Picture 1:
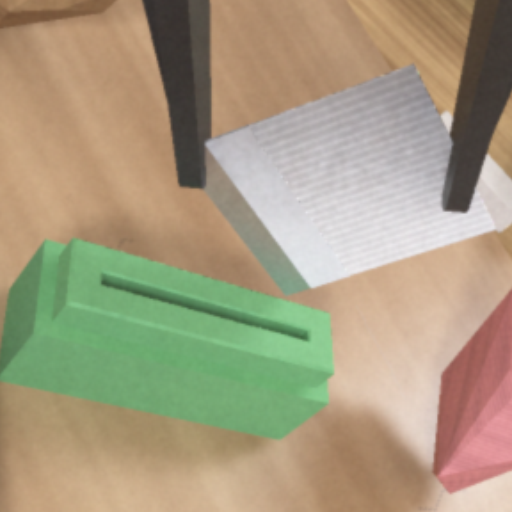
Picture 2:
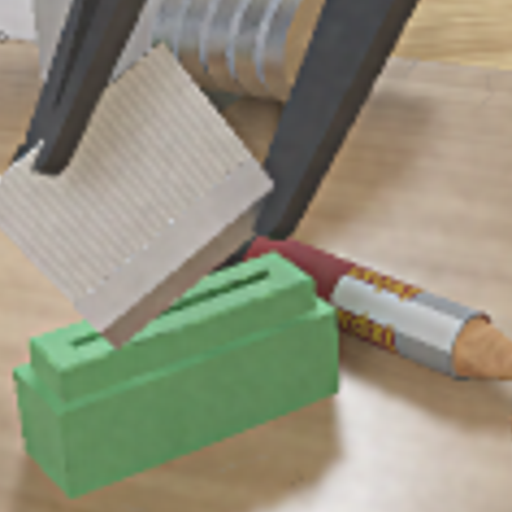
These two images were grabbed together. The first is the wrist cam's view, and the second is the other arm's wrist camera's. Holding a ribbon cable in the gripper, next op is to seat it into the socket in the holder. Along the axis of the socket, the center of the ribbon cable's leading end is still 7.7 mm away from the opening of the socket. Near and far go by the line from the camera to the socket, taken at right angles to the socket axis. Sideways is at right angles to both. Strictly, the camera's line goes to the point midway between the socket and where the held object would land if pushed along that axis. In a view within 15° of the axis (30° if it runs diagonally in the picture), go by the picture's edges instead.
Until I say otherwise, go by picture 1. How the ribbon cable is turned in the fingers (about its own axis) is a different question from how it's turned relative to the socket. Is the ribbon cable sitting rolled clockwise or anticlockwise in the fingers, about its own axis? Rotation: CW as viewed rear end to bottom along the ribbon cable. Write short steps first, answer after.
Across its bottom, its midline runs from [179, 157] to [283, 291]
Square in the fingers, that would run from [180, 149] to [282, 299]
So it's rolled about 6° anticlockwise
Answer: anticlockwise
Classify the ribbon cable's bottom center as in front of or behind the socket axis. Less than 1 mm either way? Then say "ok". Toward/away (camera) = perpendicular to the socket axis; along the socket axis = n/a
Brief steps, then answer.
Picture 1: bottom at [234, 229], socket at [212, 307]
Picture 2: bottom at [202, 277], socket at [173, 307]
Let g be the gap along the axis, d the offset away from picture 1's camera, and s the offset to the right in picture 1
s ≈ -5.1 mm
In picture 1 it looks 9.3 mm out along the axis: 0.67 g + 0.75 d + 0.02 s = 9.3
In picture 2 it looks 3.5 mm out along the axis: 0.87 g - 0.49 d + 0.07 s = 3.5
Solving: g = 7.6 mm, d = 5.7 mm
Answer: behind
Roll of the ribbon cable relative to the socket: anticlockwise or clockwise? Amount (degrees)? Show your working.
Across its bottom, its midline runs from [179, 157] to [283, 291]
Matched to the socket, that would run from [177, 169] to [283, 279]
So it's rolled about 9° clockwise
Answer: clockwise, 9°
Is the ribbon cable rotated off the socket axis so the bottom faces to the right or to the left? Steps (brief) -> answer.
Bottom at [234, 229]
20 mm back along its center line: [374, 181]
If it were straight, that would be at [317, 140]
The difference has a component of 69.6 px to the right
At about 8.2 px/mm, that's 69.6 / 8.2 = 8.5 mm
Its rear end leans asin(8.5 / 20) = 25° that way, so its bottom points to the left
Answer: left
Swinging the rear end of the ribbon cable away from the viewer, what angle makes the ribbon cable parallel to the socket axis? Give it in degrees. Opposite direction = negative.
-19
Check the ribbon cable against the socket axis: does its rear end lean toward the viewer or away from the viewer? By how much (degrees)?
away, 19°
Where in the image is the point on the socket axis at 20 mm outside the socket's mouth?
[291, 228]
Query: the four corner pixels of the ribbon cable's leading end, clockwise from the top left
[179, 155], [283, 290], [283, 293], [178, 158]
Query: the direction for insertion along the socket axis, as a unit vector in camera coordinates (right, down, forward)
[-0.58, 0.51, 0.64]
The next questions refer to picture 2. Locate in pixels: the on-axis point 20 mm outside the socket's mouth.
[159, 172]
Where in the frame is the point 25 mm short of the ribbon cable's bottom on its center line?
[96, 154]
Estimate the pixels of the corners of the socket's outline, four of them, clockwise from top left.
[69, 340], [265, 270], [272, 275], [74, 346]
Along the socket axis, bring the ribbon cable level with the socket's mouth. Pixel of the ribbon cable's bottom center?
[207, 328]
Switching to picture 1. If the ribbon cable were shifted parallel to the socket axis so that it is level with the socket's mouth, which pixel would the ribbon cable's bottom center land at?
[206, 258]
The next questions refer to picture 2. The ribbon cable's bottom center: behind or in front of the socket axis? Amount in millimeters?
in front, 6.4 mm
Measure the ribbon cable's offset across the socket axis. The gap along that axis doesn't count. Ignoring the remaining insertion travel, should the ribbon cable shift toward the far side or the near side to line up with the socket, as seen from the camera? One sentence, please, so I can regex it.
It should shift toward the far side.
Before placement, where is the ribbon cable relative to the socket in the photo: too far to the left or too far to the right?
It's too far to the right.
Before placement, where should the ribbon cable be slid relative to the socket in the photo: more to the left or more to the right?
It should be slid more to the left.
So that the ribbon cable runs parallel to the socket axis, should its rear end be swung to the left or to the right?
right
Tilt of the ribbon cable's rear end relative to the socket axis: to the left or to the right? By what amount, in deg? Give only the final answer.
left, 27°
